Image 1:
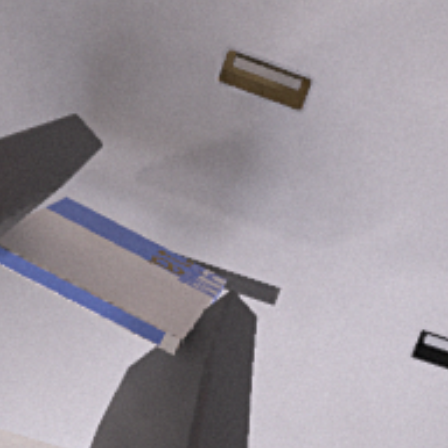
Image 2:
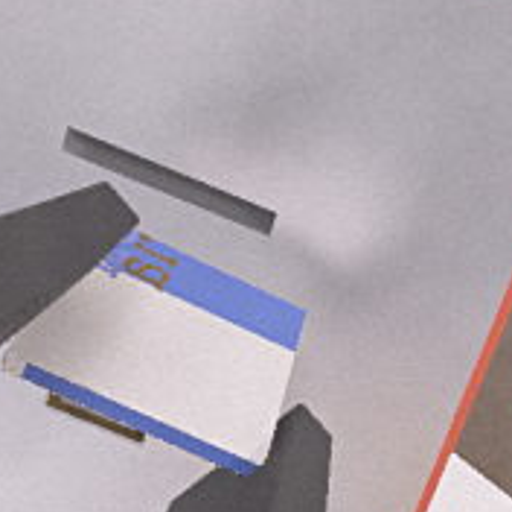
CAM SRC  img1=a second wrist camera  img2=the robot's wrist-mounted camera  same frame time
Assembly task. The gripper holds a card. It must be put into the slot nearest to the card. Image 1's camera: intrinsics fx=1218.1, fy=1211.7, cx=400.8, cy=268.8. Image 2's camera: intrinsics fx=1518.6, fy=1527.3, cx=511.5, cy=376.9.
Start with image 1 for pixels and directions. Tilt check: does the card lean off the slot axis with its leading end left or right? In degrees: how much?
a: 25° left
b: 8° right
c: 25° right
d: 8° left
b
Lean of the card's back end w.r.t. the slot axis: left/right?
Left
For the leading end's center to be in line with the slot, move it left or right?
Right
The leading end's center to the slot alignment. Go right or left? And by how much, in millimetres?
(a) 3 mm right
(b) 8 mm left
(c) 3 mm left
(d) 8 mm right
d
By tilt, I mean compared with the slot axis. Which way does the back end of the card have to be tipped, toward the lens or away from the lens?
Away from the lens
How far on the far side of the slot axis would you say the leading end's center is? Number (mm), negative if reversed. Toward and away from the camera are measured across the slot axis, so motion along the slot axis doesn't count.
-5
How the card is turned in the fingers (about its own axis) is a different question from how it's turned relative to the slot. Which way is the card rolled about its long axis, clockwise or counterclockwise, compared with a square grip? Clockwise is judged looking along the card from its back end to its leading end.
Counterclockwise
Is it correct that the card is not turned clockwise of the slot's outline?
No
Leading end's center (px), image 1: (144, 245)
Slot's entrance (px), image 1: (196, 270)
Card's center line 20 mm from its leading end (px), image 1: (107, 274)
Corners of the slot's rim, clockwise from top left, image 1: (115, 232), (281, 288), (274, 306), (109, 251)
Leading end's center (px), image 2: (199, 269)
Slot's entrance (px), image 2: (169, 181)
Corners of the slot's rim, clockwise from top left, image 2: (67, 125), (277, 213), (269, 236), (60, 150)
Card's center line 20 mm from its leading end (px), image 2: (161, 355)
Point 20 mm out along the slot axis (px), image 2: (103, 231)
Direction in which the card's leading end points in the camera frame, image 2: [0.00, -0.47, 0.88]
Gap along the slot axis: 10 mm
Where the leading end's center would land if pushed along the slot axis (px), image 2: (226, 243)
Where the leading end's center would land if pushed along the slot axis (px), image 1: (151, 225)
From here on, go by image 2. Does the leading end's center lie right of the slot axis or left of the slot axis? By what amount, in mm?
6 mm right
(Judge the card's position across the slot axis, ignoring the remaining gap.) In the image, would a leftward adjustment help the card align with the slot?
Yes
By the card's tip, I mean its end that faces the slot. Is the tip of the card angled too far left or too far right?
Too far left
